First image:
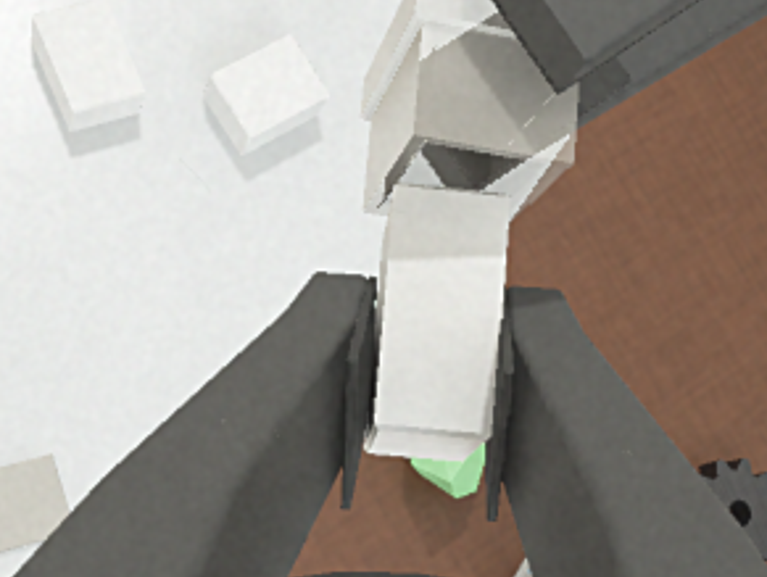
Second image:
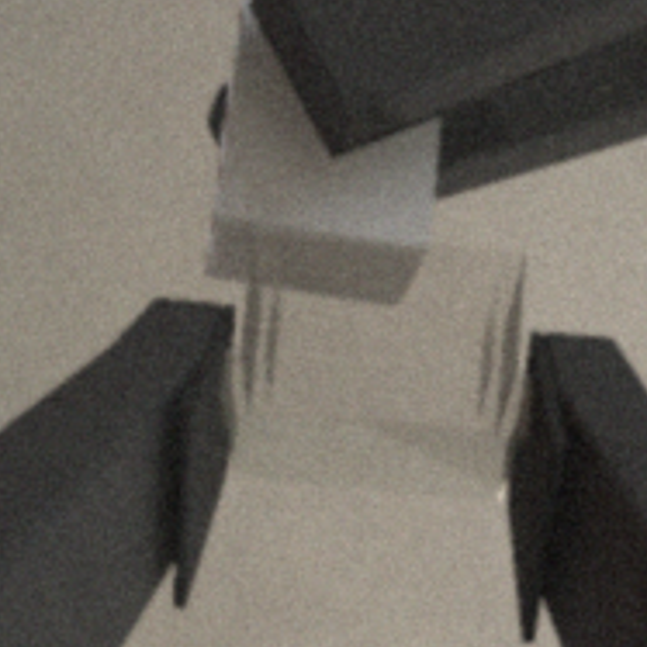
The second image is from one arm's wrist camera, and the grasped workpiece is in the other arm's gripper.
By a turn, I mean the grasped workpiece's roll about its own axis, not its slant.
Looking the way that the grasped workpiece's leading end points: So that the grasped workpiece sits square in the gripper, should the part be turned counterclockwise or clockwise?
Counterclockwise
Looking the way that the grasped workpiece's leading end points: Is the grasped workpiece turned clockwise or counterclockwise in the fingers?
Clockwise
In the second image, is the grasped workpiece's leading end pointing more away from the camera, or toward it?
Toward
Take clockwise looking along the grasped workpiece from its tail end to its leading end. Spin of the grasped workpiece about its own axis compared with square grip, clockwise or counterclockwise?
Clockwise
